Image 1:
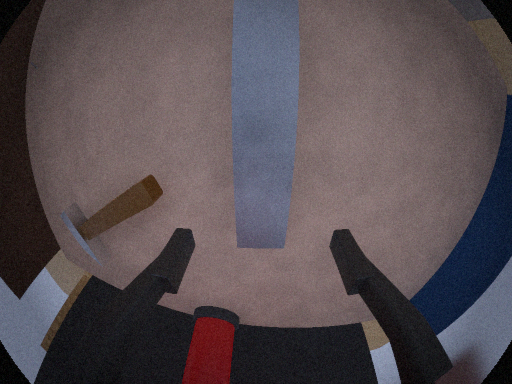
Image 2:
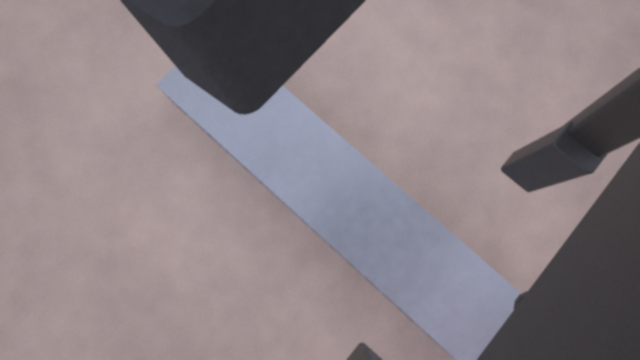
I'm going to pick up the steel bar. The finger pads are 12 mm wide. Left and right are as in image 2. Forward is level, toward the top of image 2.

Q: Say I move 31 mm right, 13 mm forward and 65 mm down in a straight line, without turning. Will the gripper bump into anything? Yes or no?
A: Yes
